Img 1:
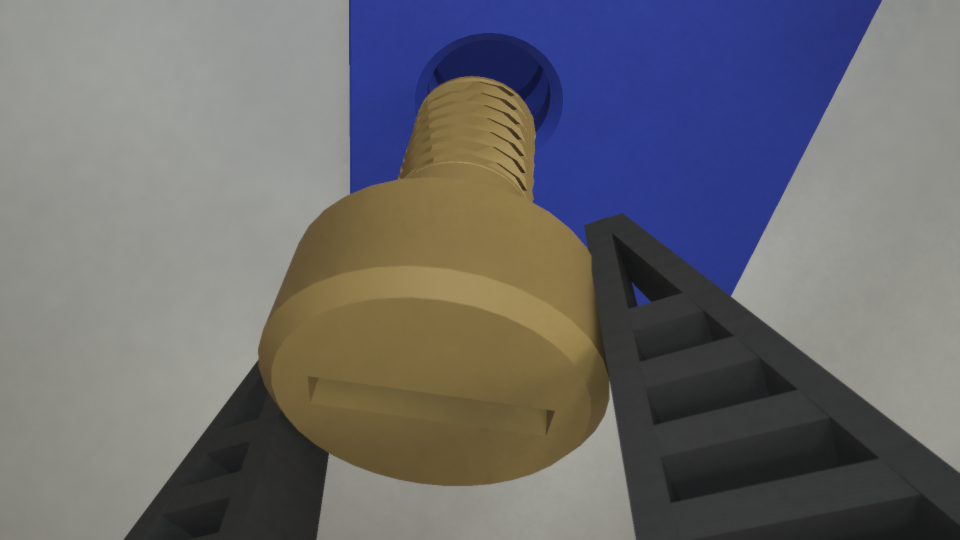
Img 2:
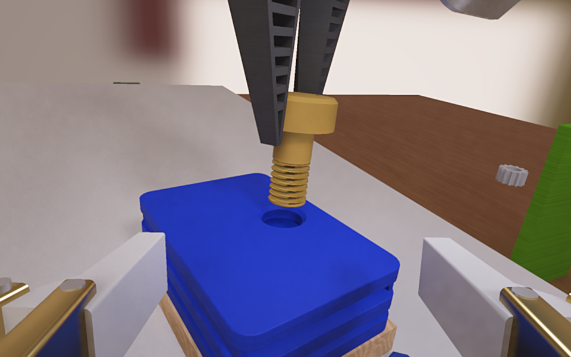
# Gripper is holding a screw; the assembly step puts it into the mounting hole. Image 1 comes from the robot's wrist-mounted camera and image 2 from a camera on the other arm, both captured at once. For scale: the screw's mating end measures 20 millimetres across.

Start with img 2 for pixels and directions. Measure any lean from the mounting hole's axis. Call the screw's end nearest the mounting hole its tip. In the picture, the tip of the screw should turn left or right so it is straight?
right
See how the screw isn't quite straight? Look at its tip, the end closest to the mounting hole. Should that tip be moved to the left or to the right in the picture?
Right
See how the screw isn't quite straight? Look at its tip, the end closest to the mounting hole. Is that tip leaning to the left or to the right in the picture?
Left
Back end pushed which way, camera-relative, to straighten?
Toward the camera.
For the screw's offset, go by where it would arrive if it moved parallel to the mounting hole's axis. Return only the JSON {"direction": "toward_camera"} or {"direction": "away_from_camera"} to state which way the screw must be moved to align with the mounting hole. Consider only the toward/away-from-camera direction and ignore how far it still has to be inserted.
{"direction": "toward_camera"}
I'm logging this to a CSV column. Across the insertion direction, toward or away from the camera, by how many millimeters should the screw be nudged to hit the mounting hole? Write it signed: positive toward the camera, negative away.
1.5
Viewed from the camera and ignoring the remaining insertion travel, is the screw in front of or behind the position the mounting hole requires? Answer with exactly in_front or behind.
behind
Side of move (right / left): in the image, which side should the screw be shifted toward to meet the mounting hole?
Left
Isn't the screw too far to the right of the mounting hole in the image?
Yes
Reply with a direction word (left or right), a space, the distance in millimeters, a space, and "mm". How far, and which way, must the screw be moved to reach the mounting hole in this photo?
left 1.7 mm
